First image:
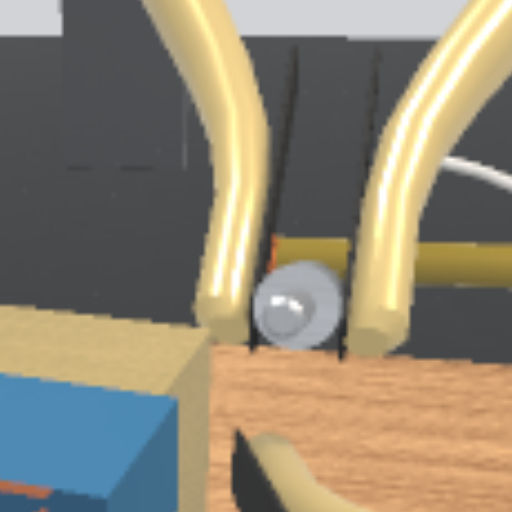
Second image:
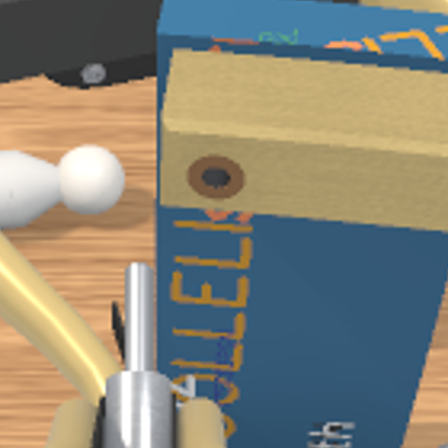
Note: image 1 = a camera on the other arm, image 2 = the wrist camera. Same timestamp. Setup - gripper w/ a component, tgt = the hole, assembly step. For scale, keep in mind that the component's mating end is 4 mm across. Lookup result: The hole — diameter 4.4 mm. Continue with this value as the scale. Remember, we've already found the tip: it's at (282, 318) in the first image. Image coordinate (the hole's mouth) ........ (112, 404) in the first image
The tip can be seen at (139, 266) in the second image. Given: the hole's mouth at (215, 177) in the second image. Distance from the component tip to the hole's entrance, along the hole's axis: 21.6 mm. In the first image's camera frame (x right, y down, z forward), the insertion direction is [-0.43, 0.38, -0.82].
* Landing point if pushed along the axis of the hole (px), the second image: (156, 169)
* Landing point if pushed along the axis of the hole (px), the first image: (222, 412)
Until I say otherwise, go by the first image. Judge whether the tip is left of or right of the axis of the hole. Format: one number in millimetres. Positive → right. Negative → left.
9.3
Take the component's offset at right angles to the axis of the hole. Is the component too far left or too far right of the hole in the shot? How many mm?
Right, 9.3 mm
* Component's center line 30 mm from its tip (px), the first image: (304, 301)
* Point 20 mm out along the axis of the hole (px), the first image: (180, 320)
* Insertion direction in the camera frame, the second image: [0.14, -0.75, 0.64]
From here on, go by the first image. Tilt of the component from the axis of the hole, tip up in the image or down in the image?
Up
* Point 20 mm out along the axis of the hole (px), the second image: (204, 267)
